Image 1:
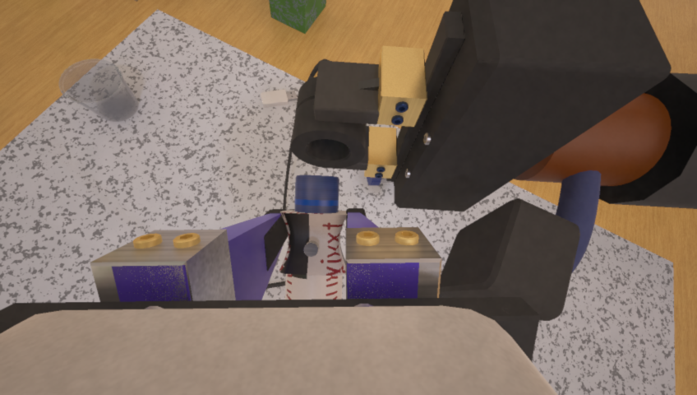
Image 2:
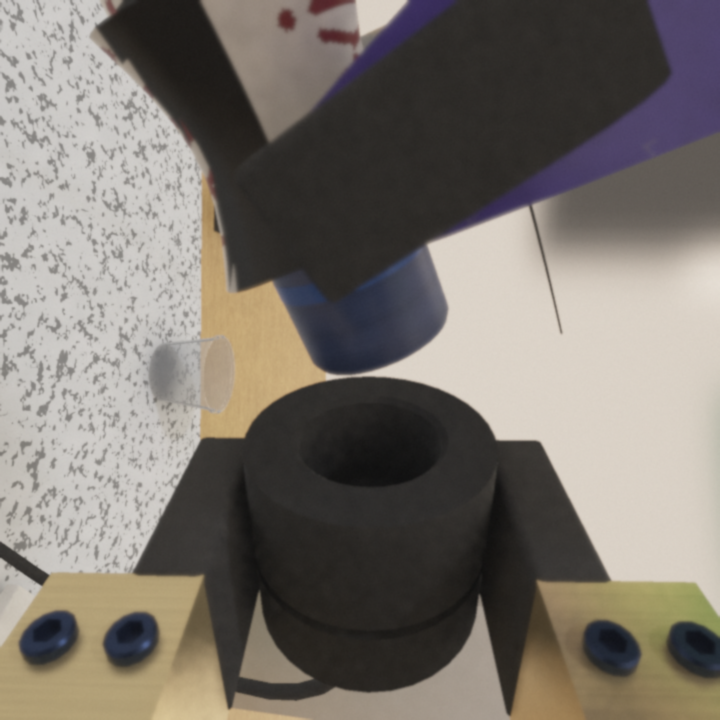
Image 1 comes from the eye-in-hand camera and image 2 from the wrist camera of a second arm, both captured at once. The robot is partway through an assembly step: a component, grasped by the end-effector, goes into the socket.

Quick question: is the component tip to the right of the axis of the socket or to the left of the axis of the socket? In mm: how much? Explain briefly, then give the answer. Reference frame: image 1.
Tip at [317, 176], socket at [328, 151]
Gap along the axis ≈ 13.9 mm
Pushed straight in, it lands at [320, 149]
Its miss has a component of 8.2 px to the left
Scale that way ≈ 2.1 px/mm
Offset = 8.2 / 2.1 = 3.9 mm
So: left, 3.9 mm
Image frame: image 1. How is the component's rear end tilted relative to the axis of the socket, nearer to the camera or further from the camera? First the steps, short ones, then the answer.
If it were straight, the component would be seen about 66° from end-on
It's seen about 87° from end-on
Its rear end leans 87 - 66 = 21° further from the camera, so its tip points nearer to the camera
So: further
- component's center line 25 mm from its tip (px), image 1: [315, 230]
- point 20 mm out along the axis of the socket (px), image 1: [325, 190]
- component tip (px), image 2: [380, 335]
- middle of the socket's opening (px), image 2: [369, 435]
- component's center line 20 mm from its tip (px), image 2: [321, 196]
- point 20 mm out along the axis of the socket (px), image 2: [370, 302]
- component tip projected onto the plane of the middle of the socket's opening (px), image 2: [379, 420]
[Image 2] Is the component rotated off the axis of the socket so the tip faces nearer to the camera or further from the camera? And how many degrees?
further, 2°
